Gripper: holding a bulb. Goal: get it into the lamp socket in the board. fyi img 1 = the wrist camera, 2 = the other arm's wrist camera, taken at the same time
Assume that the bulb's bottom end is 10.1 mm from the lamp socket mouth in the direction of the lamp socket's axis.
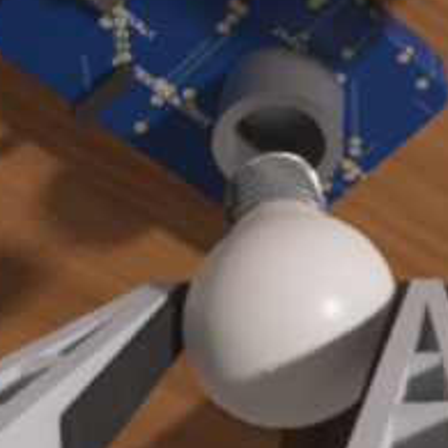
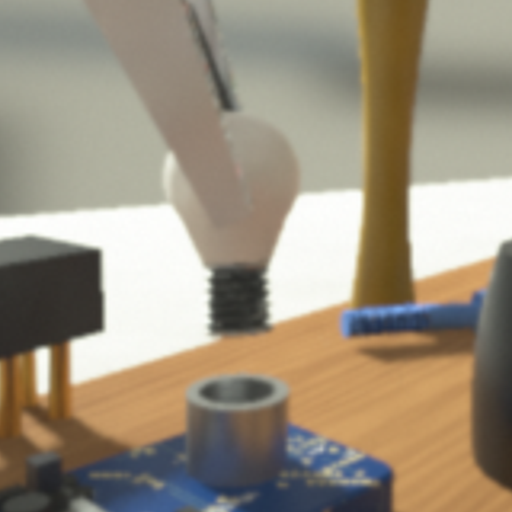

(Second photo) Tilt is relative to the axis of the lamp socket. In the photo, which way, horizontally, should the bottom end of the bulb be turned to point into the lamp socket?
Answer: Left
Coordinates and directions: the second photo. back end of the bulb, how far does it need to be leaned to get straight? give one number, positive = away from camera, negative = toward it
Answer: -9°
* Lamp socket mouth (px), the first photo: [278, 145]
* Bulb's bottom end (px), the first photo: [272, 189]
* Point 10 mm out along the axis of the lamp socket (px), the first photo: [273, 189]
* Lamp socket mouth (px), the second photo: [237, 390]
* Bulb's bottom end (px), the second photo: [238, 332]
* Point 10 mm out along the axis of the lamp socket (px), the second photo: [238, 333]
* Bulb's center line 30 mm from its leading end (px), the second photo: [233, 153]
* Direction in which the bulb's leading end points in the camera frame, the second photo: [0.04, 1.00, -0.01]
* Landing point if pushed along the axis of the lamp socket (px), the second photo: [238, 390]
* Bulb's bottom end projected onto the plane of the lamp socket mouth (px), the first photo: [277, 146]
